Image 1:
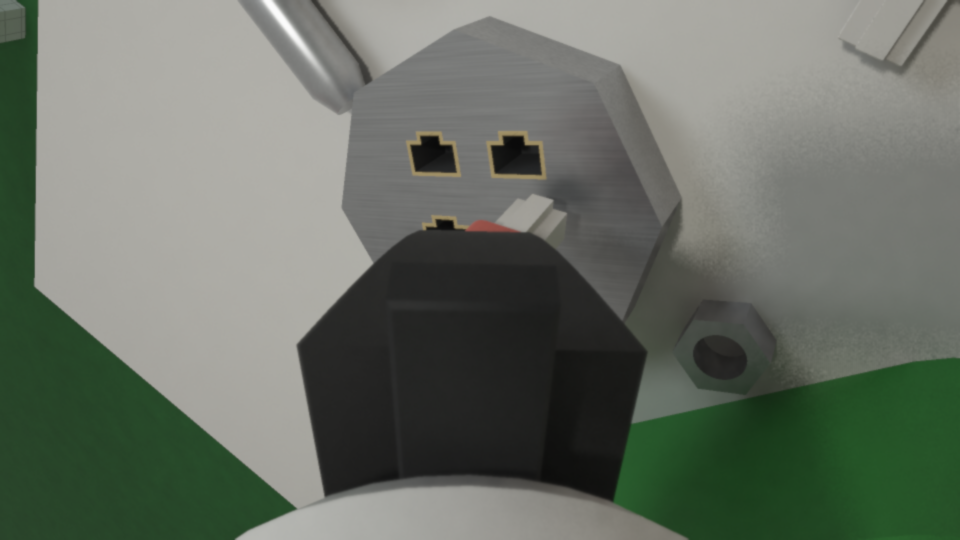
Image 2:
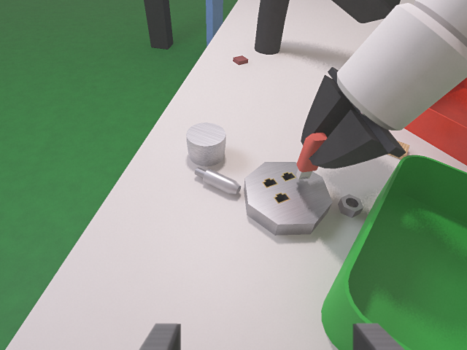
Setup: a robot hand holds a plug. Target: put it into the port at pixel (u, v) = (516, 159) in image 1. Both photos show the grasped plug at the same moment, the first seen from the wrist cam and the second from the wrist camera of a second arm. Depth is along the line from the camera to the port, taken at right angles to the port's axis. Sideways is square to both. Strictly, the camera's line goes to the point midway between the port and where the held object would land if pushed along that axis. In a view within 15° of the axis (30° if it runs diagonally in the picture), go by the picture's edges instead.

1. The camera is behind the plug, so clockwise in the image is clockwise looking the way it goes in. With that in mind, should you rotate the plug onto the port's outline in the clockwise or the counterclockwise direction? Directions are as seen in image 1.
Rotate it in the counterclockwise direction.
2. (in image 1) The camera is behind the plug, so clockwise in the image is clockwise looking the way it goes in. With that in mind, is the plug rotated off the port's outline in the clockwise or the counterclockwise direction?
It's rotated off in the clockwise direction.
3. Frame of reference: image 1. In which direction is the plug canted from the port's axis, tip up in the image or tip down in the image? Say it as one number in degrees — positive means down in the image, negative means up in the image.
-4
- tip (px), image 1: (541, 217)
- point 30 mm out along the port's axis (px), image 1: (449, 210)
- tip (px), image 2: (302, 176)
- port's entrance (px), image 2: (288, 176)
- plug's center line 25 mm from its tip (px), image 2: (309, 159)
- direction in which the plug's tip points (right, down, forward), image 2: [-0.07, 0.63, 0.77]
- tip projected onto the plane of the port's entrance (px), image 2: (301, 181)
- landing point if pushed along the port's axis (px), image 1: (553, 205)
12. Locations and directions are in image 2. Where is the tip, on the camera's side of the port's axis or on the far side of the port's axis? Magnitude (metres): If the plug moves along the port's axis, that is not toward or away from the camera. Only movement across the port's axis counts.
0.0017 m to the camera's side
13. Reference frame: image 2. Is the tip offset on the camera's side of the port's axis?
yes
